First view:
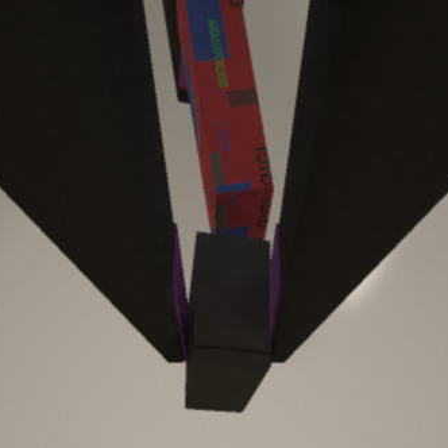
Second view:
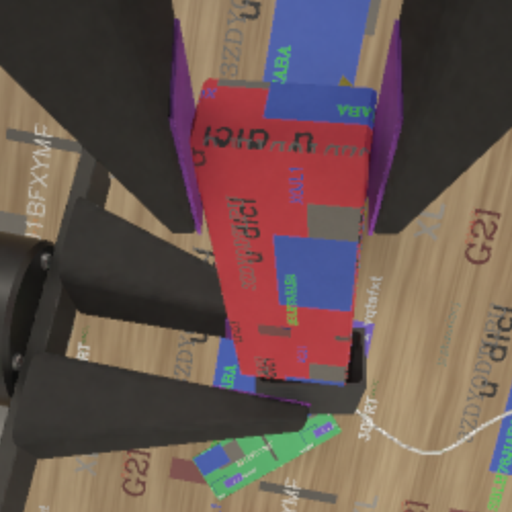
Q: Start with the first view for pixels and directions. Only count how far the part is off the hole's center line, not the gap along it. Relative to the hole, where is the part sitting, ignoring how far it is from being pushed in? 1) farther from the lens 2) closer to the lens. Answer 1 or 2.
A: 2

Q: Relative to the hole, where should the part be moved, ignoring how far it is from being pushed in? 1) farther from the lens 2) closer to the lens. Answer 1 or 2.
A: 1

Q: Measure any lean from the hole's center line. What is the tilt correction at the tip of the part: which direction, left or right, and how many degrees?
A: Left, 9.6°

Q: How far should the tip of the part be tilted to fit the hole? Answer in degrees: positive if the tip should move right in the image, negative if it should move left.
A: -9.6°

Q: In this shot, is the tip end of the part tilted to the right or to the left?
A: It's tilted to the right.

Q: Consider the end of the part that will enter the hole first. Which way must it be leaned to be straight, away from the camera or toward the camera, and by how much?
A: Toward the camera, 4.5°

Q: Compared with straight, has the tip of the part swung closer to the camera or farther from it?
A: farther

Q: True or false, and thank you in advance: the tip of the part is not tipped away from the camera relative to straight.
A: False

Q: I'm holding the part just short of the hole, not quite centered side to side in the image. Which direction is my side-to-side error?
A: Rightward.

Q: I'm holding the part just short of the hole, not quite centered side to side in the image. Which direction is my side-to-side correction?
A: Leftward.
